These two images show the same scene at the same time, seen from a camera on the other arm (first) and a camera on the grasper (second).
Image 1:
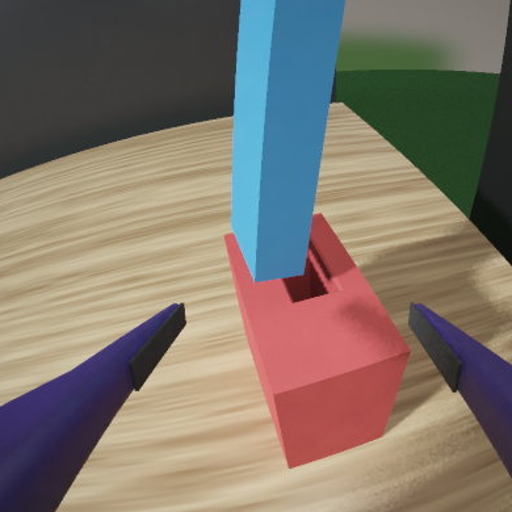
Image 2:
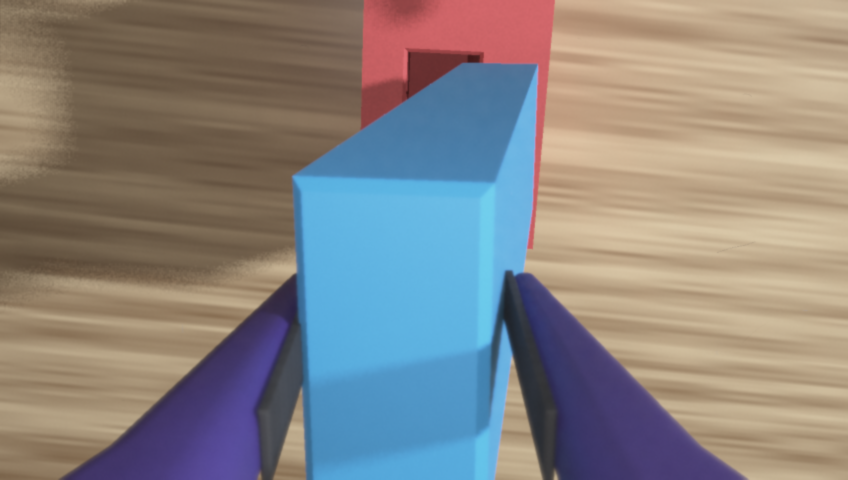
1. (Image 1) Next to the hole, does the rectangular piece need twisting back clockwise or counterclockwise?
clockwise
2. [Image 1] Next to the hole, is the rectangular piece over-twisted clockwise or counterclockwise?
counterclockwise
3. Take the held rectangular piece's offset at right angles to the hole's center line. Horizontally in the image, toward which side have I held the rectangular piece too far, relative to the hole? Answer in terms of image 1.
The left.
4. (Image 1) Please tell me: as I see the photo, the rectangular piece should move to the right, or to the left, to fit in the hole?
To the right
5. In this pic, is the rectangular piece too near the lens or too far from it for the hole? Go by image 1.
Too near
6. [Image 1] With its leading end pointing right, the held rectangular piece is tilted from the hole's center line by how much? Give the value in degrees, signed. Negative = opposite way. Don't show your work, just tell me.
-8.8
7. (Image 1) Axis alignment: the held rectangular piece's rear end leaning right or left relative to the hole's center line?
Right
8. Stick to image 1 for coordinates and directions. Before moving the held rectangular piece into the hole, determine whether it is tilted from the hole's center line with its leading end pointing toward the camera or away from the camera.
Toward
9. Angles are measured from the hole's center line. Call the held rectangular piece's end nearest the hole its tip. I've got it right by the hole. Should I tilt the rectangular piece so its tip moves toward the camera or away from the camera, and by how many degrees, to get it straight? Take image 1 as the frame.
Tip away from the camera, 2.2°
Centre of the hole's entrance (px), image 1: (301,265)
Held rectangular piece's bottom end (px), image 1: (264,251)
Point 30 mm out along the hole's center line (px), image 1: (299,207)
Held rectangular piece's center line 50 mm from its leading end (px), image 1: (273,134)
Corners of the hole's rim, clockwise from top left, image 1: (268,244), (308,235), (339,288), (293,301)
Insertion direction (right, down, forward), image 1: [0.04, 0.71, 0.71]
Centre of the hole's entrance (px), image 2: (440,124)
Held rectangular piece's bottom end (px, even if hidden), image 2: (498,135)
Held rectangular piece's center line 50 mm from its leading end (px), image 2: (481,173)
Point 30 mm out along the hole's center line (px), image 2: (442,143)
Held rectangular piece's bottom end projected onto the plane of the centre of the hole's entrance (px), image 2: (495,128)
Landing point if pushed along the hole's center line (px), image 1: (267,272)
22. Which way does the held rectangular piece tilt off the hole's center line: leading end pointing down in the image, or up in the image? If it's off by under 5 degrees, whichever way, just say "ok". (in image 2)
ok
